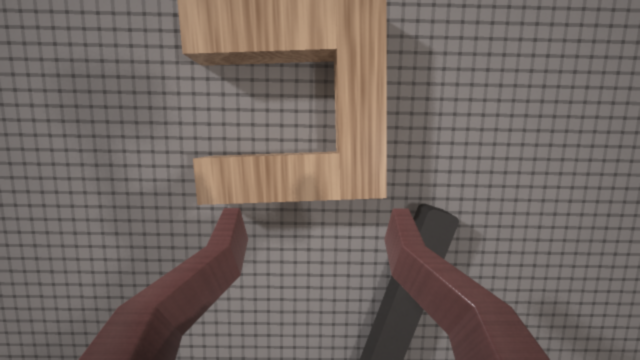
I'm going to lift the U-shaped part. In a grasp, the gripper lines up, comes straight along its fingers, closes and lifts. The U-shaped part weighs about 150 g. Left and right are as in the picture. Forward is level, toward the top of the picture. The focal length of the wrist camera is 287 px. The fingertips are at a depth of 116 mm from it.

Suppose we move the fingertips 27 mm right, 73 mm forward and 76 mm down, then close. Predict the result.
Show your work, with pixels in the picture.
Open fingertips: (312, 76) and (404, 77)
Their height above the table: 17 mm
Way in: clear.
The fingers overlap it by 21 mm from their tips.
Width at the pads: 29 mm
Once gripped, the pads press on it head-on.
Weight: about 150 g
Center of mass: (303, 106)
The pads can hold that.
Answer: It's held firmly, and lifts cleanly.
